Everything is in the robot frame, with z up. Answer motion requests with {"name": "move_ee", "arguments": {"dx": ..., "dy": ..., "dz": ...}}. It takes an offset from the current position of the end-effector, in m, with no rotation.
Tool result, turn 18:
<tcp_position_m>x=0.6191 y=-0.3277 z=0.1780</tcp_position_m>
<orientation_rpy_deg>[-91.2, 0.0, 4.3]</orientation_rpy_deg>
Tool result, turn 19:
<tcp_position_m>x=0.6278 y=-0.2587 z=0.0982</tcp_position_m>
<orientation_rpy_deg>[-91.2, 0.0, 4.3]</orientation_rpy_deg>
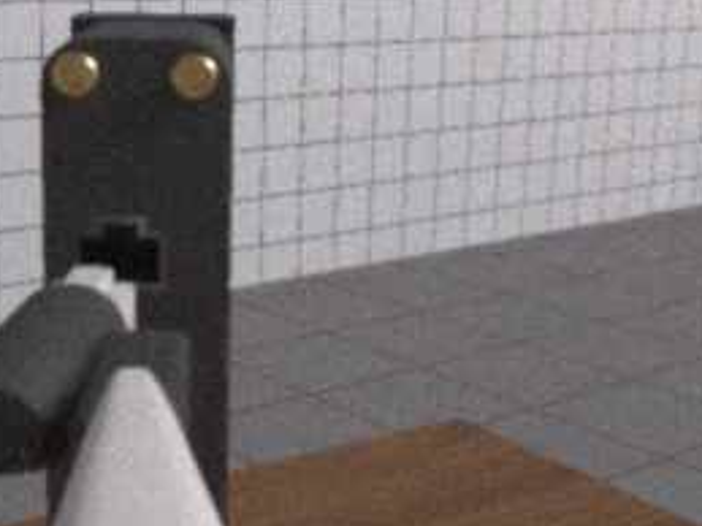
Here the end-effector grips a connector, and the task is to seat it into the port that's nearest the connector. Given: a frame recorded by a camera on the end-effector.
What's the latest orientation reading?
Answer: [-91.2, 0.0, 4.3]

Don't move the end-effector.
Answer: {"name": "move_ee", "arguments": {"dx": 0.0000, "dy": 0.0000, "dz": 0.0000}}
